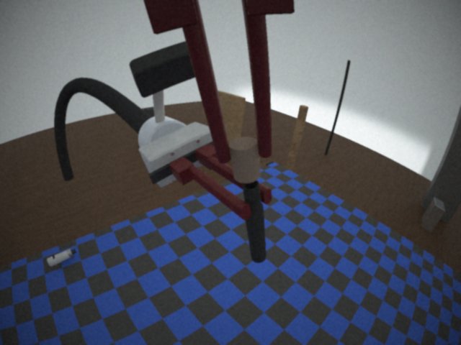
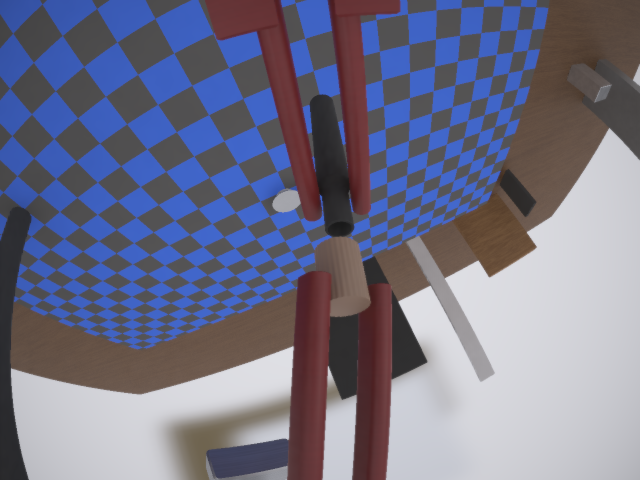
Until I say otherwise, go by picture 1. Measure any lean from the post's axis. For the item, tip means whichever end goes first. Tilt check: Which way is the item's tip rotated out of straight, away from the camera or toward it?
The tip is rotated 2.8° toward the camera.
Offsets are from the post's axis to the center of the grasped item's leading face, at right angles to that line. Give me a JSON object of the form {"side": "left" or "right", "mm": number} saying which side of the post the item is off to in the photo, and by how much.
{"side": "left", "mm": 2}
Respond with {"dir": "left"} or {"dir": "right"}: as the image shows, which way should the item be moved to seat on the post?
{"dir": "right"}
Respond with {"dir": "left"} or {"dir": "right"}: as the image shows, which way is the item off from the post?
{"dir": "left"}
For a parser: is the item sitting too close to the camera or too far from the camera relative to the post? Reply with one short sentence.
It is too close to the camera.
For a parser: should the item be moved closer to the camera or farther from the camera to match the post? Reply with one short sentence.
It should be moved farther from the camera.
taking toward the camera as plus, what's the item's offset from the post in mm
+2 mm
